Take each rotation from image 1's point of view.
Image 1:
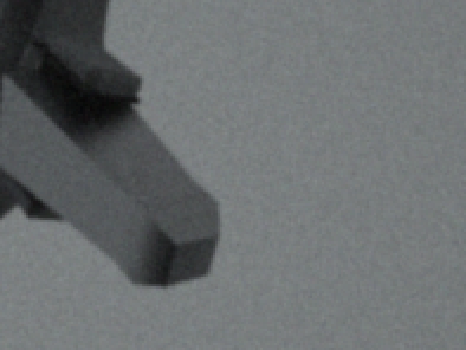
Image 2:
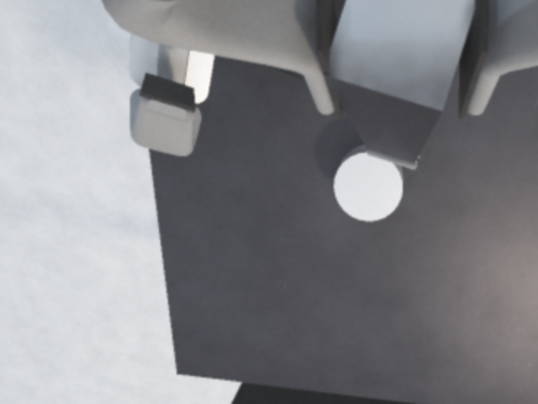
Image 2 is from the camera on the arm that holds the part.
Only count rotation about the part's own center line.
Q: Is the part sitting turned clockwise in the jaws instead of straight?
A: No
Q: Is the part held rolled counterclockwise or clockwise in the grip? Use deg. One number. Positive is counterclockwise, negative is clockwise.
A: 16.6
